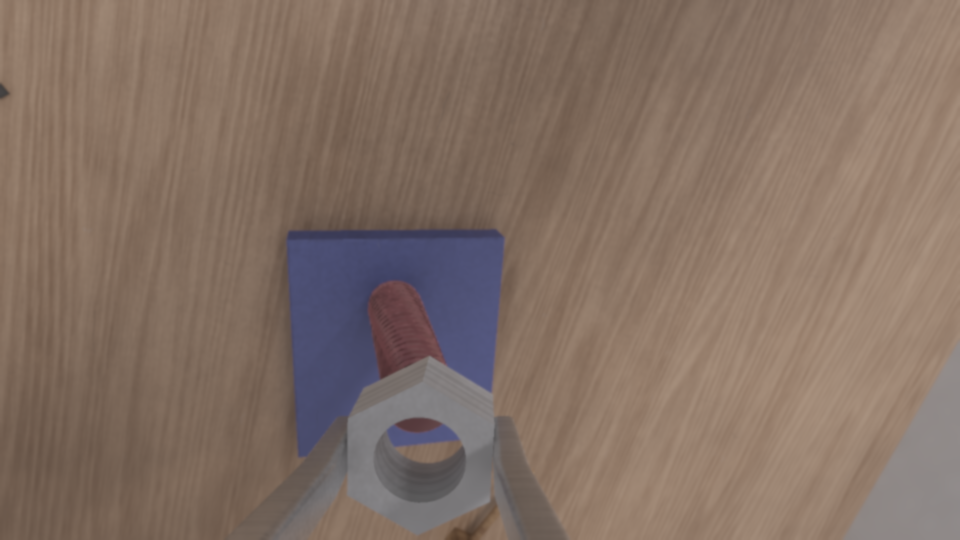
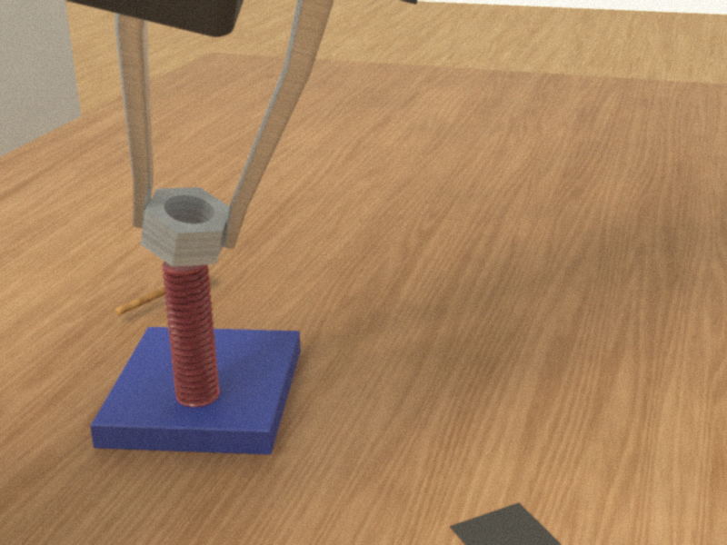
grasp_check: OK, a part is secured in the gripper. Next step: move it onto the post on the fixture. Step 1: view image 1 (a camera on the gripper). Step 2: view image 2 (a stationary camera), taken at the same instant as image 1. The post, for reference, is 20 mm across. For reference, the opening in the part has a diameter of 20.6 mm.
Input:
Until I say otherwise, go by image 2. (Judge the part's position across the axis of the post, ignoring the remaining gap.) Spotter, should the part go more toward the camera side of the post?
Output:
Yes

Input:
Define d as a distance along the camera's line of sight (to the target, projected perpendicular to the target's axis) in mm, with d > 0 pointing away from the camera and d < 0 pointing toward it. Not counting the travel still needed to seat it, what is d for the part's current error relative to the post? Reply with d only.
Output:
0.7

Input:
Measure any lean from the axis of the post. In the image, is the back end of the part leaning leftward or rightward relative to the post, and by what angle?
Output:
Rightward, 11.9°

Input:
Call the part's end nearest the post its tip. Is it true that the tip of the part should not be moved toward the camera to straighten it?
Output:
No
